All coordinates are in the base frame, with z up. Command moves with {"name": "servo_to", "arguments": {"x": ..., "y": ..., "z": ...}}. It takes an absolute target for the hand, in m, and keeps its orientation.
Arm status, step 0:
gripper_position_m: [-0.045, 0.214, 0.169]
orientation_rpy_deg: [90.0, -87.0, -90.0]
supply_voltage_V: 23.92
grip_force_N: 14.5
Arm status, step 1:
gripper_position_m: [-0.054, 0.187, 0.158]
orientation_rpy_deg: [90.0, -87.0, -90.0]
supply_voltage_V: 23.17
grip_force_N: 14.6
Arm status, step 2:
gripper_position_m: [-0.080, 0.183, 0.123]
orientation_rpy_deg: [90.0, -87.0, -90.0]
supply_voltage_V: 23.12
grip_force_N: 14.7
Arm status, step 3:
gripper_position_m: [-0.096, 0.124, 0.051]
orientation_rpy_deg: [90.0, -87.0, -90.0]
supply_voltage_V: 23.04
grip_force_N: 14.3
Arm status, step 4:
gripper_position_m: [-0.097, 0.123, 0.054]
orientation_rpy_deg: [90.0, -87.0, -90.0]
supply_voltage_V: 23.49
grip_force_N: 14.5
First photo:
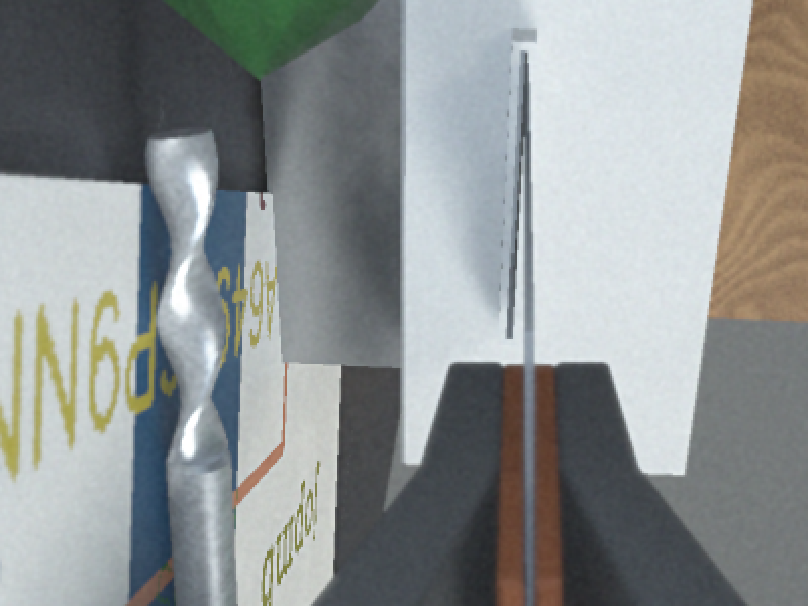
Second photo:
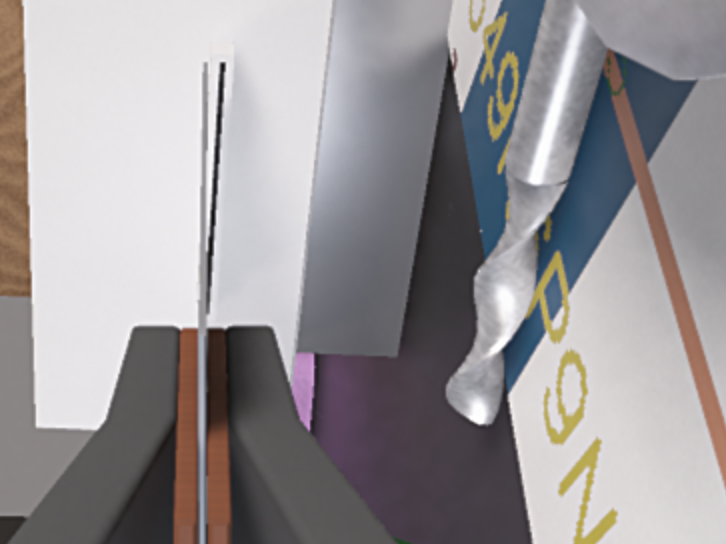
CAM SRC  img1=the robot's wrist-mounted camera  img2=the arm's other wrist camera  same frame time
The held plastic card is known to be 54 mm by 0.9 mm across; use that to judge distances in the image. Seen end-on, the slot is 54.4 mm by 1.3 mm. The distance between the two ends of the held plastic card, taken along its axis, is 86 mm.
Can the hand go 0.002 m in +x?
{"name": "servo_to", "arguments": {"x": -0.095, "y": 0.123, "z": 0.054}}

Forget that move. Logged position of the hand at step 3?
[-0.096, 0.124, 0.051]

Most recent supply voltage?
23.49 V
